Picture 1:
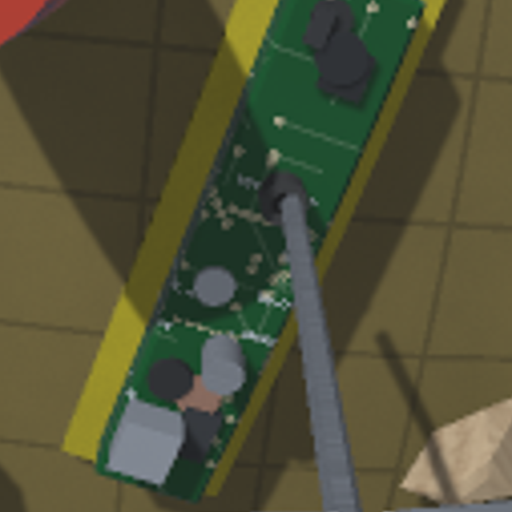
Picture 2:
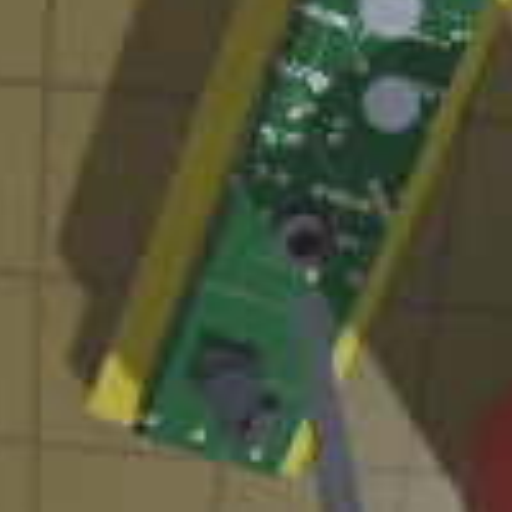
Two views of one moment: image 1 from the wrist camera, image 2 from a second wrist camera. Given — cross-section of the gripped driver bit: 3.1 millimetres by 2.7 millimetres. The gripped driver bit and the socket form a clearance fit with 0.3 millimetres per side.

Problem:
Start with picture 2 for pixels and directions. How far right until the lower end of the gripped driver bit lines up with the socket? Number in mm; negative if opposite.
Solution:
+0.7

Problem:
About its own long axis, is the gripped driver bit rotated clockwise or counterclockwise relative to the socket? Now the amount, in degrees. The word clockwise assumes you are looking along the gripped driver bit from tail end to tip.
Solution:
Can't tell exactly from this view: probably between 21° clockwise and 27° counterclockwise. A closer look or another angle would help.

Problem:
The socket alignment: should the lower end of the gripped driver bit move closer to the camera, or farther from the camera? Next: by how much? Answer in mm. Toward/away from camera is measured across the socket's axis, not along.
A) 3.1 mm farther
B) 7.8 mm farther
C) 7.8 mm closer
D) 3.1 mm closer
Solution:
D

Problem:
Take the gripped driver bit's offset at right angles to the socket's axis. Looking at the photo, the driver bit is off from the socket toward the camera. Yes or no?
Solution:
No
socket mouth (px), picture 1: x=284, y=204
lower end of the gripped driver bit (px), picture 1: x=291, y=204
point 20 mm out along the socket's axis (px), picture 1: x=296, y=263
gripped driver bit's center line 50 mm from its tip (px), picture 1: x=329, y=428
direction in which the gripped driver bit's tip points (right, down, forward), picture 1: [0.00, -0.24, 0.97]
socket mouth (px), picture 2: x=303, y=244
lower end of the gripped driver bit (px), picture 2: x=304, y=300
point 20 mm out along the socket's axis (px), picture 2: x=315, y=326
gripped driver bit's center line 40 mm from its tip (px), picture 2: x=340, y=505
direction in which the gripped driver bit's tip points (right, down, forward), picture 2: [0.00, -0.24, 0.97]
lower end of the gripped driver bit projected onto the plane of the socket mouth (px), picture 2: x=300, y=270
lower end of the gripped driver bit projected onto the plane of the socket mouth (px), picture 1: x=287, y=184

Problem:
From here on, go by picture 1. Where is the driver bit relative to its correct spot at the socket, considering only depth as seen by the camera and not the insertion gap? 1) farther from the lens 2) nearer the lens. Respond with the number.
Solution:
2
